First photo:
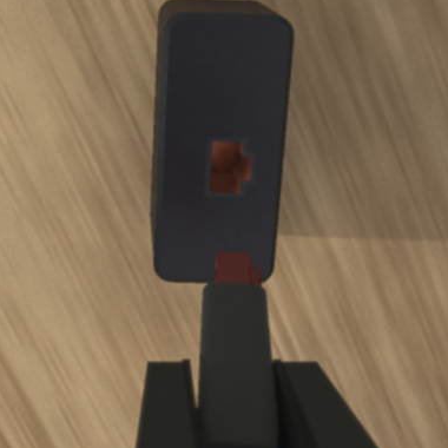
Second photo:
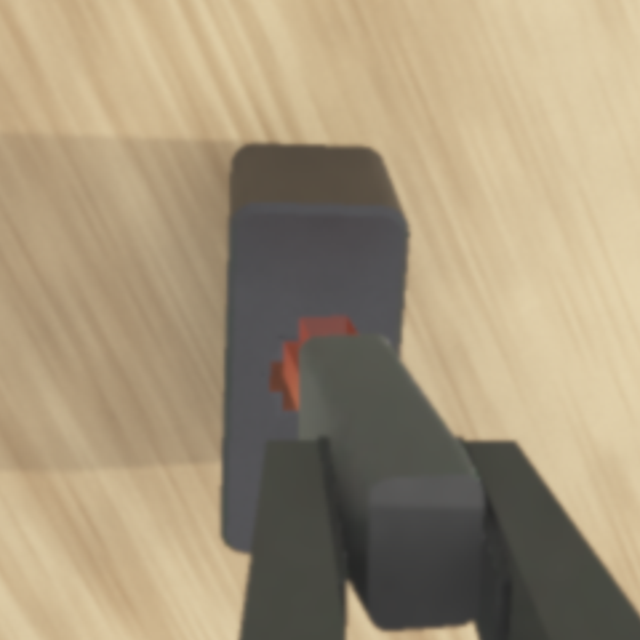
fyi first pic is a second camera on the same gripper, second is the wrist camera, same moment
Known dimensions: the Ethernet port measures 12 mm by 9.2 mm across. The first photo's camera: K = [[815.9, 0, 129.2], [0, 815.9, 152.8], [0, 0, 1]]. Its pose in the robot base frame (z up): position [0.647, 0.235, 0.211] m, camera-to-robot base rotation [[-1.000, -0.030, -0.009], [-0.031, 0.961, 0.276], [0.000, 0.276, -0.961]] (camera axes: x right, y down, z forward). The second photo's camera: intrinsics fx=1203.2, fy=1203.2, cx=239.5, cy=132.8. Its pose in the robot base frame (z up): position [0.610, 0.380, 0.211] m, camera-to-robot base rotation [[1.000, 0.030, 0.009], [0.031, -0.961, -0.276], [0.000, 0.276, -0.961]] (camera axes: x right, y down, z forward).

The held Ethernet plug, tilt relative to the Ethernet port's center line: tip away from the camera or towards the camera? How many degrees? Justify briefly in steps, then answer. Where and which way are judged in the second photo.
Tip at (323, 356)
50 mm back along its center line: (411, 525)
If it were straight, that would be at (356, 585)
The difference has a component of 48.5 px towards the camera
At about 8.72 px/mm, that's 48.5 / 8.72 = 5.6 mm
Its back end leans asin(5.6 / 50) = 6° that way, so its tip points away from the camera
So: 6° away
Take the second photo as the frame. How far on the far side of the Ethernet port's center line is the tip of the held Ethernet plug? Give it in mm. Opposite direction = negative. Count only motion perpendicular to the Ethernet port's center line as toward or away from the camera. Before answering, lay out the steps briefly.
The second photo: tip at (323, 356), Ethernet port at (305, 377)
The first photo: tip at (232, 276), Ethernet port at (226, 167)
Let g be the gap along the axis, d the offset away from the second photo's camera, and s the offset to the right in the second photo
s ≈ 3.1 mm
In the second photo it looks -2.6 mm out along the axis: 0.46 g + 0.89 d - 0.01 s = -2.6
In the first photo it looks 21.1 mm out along the axis: 0.31 g - 0.92 d - 0.24 s = 21.1
Solving: g = 24.4 mm, d = -15.5 mm
So: -15.5
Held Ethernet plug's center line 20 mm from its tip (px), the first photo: (233, 335)
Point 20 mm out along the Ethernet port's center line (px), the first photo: (237, 196)
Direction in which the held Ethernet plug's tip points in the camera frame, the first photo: [0.11, -0.39, 0.91]
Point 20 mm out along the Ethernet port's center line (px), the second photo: (312, 441)
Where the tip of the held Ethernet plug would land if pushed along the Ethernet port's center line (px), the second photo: (312, 287)
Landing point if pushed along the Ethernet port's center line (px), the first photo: (219, 232)
